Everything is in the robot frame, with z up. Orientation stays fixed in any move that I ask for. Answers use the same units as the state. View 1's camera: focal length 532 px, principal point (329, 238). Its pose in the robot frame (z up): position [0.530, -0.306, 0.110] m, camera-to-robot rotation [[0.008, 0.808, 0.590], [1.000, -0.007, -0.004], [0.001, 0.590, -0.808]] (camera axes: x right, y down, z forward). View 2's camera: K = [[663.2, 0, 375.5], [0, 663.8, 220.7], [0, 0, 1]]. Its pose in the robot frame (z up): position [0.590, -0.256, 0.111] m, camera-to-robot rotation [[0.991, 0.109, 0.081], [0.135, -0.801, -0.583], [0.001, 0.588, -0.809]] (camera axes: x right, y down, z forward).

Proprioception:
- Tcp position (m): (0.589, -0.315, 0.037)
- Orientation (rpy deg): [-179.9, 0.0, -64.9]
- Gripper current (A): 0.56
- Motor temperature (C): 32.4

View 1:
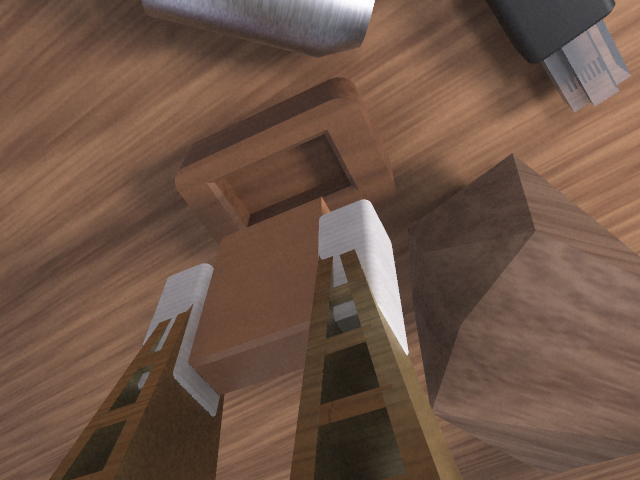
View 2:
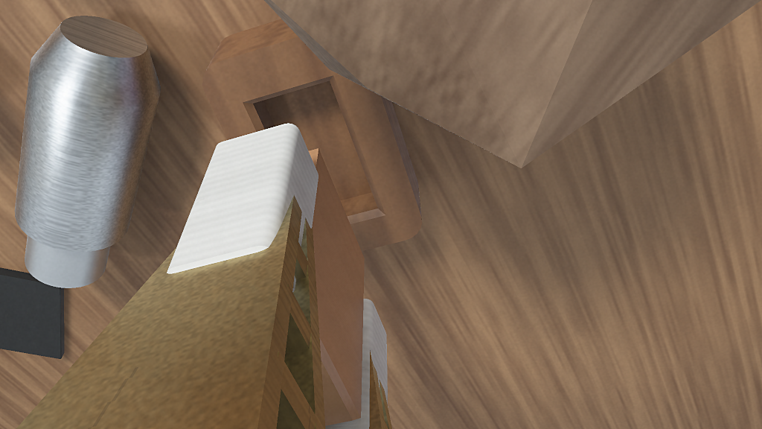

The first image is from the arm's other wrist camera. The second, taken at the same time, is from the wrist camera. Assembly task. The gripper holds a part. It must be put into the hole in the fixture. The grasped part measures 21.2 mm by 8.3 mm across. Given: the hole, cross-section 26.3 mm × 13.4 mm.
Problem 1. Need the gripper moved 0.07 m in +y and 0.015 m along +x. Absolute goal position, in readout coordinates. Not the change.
(0.604, -0.245, 0.037)
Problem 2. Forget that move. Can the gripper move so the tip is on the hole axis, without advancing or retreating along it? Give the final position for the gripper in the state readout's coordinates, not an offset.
(0.588, -0.316, 0.037)
